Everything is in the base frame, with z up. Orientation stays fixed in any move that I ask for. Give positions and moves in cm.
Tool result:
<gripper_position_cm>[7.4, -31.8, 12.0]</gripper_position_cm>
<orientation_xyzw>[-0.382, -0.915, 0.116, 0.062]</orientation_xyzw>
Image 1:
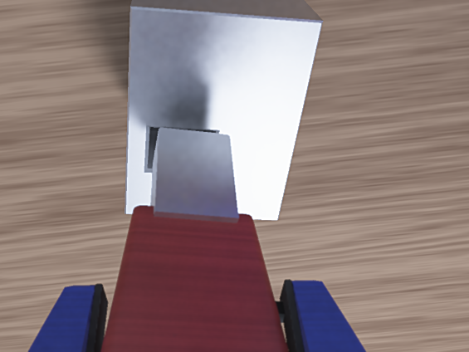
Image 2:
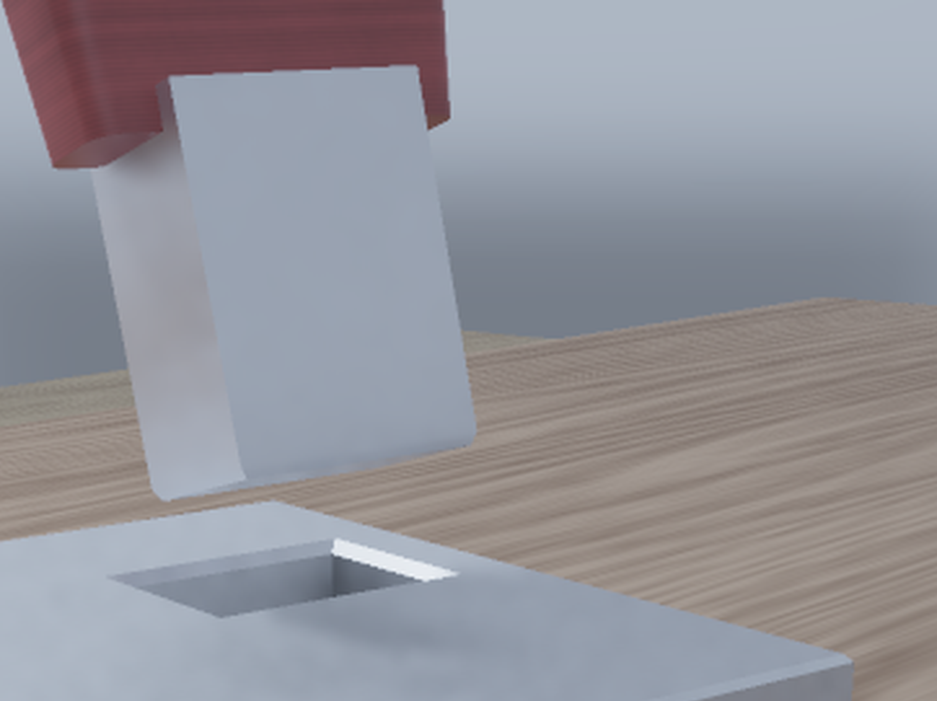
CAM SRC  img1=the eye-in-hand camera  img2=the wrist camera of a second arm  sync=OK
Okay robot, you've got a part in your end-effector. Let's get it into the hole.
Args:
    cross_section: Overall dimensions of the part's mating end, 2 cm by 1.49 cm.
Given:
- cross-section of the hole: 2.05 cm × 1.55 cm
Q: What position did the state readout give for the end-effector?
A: [7.4, -31.8, 12.0]
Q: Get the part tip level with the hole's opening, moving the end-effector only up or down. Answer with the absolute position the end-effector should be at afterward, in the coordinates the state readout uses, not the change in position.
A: [7.4, -31.8, 11.1]
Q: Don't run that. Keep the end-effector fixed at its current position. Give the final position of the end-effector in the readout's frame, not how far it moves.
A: [7.4, -31.8, 12.0]
